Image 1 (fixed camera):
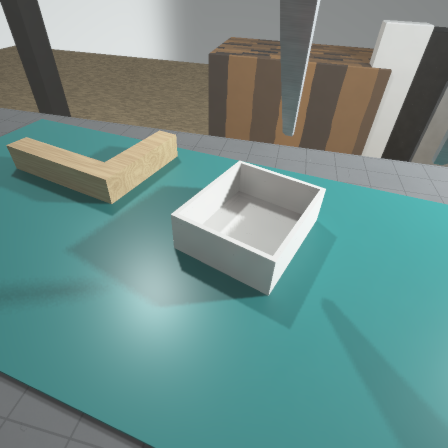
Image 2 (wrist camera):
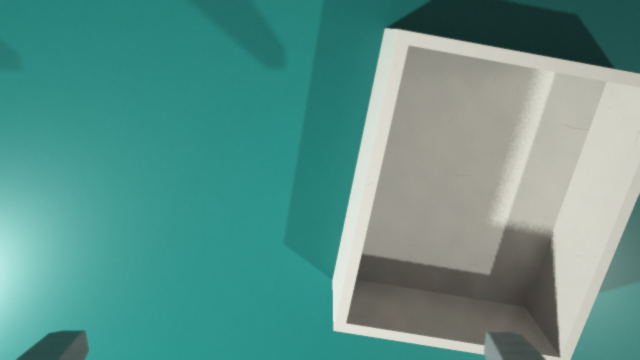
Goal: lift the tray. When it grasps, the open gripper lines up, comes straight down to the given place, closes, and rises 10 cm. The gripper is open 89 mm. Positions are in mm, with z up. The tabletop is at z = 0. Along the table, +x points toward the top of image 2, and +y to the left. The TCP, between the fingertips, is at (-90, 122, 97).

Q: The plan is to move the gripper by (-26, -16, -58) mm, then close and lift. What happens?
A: The fingers miss it, and close on air.

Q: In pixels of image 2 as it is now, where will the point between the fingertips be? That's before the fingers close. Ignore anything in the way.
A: (344, 300)

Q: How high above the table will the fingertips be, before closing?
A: 39 mm
